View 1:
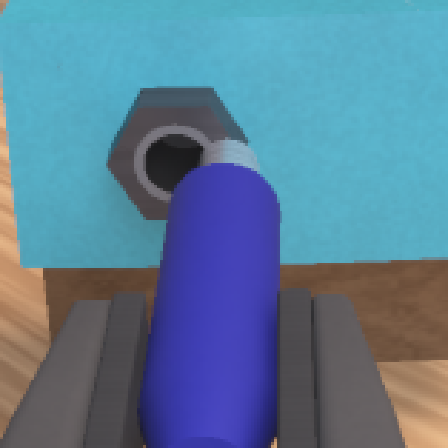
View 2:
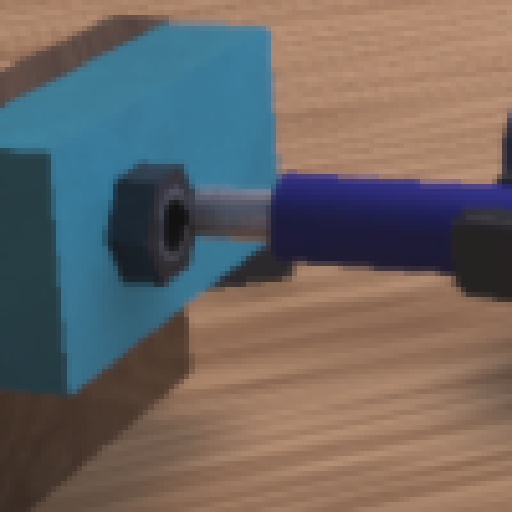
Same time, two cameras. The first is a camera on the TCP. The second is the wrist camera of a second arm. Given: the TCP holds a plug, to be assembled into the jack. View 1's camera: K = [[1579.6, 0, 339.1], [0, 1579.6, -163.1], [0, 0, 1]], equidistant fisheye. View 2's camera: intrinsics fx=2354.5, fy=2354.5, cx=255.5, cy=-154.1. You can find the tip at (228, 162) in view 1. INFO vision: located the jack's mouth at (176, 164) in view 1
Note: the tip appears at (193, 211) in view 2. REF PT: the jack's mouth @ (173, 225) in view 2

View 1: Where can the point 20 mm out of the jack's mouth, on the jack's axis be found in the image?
(161, 261)
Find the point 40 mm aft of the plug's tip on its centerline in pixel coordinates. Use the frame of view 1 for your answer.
(210, 388)
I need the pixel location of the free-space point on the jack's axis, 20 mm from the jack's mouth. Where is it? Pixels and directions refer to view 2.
(346, 237)
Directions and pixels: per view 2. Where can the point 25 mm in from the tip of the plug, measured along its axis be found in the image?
(408, 226)
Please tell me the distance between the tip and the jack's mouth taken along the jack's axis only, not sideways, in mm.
0.2 mm
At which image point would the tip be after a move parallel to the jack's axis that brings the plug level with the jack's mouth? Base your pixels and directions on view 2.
(192, 210)
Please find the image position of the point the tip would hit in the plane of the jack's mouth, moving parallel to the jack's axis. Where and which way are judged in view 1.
(228, 162)
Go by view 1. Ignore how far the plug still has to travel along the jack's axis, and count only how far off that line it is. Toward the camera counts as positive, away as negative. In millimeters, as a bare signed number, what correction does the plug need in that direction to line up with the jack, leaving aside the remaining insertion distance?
-0.9
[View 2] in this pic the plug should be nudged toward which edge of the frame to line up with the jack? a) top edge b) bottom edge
b
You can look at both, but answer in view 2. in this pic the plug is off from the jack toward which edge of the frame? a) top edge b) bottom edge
a
